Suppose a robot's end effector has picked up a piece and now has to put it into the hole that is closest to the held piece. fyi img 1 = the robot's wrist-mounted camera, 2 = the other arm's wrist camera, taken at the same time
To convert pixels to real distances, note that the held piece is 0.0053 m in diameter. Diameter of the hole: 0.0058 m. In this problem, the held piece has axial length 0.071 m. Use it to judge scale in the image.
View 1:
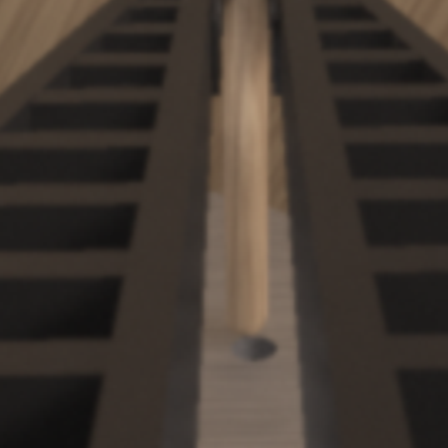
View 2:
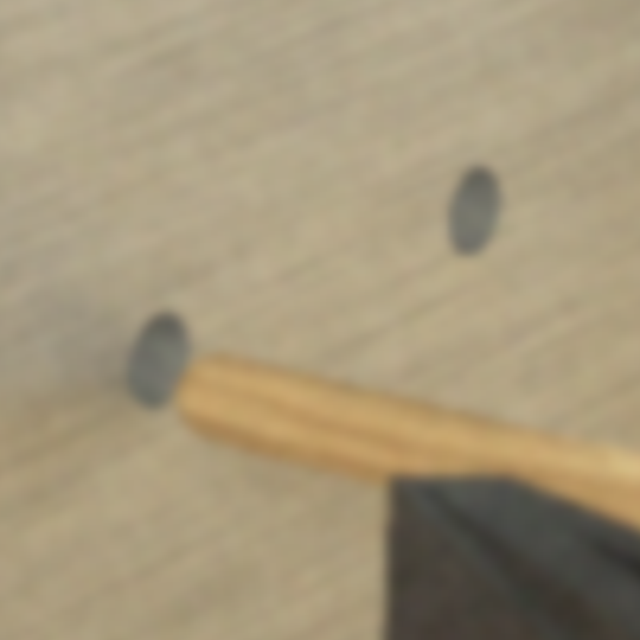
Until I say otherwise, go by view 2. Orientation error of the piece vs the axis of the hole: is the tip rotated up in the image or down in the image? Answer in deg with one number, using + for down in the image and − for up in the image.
0.0
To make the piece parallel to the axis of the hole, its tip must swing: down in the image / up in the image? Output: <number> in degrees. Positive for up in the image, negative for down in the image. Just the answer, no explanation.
0.0
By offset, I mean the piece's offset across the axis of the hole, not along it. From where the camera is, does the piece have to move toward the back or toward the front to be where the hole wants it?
front
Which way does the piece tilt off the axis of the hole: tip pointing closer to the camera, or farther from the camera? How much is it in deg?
0.0°
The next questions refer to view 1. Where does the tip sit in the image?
(246,332)
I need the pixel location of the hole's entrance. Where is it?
(254,348)
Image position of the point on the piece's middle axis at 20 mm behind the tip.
(245,185)
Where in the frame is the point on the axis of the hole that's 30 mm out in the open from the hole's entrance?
(253,123)
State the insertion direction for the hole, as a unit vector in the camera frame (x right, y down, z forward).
[0.00, 0.98, 0.19]
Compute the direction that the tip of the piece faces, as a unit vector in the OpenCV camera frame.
[0.00, 0.98, 0.19]
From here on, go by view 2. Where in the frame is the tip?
(185,388)
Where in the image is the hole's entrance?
(159,360)
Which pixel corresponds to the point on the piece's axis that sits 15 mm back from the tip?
(401,443)
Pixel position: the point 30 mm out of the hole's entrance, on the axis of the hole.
(608,472)
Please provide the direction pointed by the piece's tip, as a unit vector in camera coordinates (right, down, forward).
[-0.68, -0.18, 0.71]
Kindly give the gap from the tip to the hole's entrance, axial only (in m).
0.0011
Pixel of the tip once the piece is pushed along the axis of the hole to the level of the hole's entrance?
(170,385)
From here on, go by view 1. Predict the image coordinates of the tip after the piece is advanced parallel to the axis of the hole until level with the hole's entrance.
(246,340)
